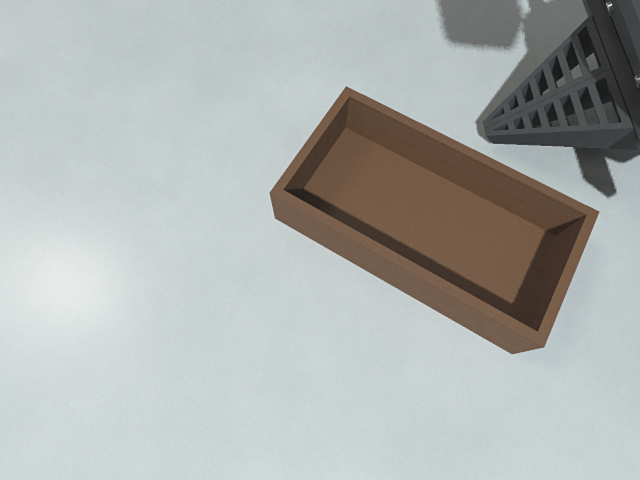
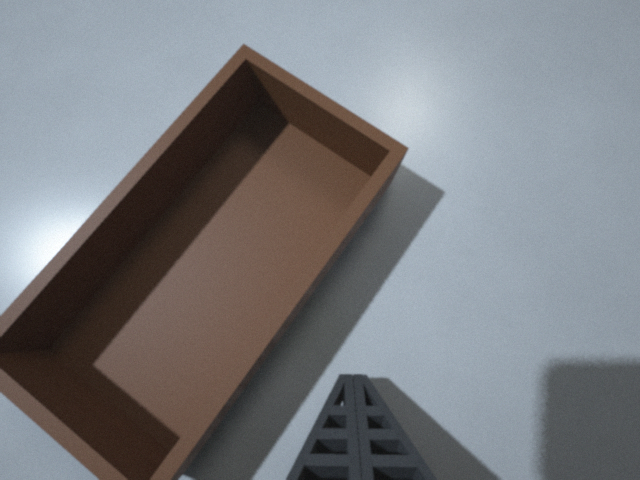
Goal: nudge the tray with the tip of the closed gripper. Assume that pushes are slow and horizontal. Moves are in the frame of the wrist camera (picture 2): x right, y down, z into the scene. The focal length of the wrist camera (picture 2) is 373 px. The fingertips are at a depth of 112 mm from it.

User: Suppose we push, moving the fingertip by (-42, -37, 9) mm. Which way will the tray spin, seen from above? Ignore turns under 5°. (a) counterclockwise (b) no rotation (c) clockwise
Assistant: b

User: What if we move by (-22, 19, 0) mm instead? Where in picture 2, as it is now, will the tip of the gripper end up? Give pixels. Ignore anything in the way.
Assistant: (277, 444)
